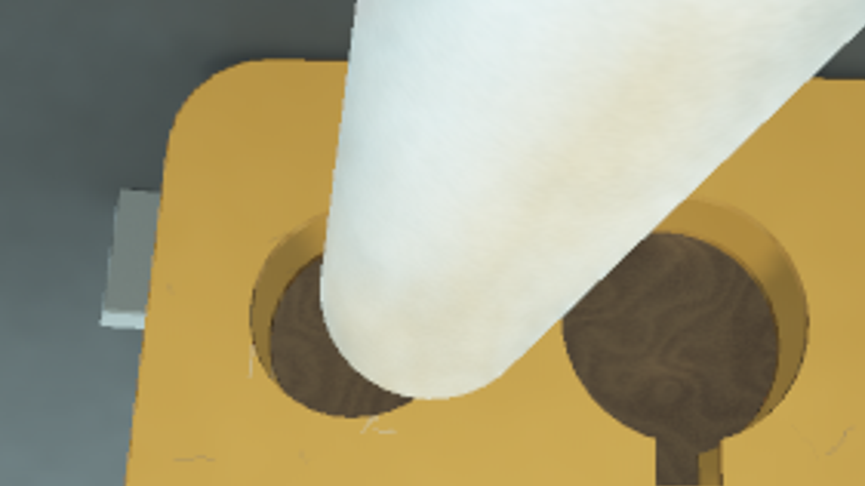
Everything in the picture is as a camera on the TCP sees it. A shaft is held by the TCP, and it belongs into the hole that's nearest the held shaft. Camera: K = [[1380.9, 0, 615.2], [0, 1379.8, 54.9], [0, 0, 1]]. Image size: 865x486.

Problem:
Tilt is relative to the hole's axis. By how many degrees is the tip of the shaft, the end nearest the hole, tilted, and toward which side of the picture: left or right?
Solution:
7° to the left
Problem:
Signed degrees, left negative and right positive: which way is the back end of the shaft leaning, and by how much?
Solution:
+7°
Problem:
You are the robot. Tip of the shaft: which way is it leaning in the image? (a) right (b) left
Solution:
b
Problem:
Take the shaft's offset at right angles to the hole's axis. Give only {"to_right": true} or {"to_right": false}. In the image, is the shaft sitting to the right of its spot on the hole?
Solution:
{"to_right": true}
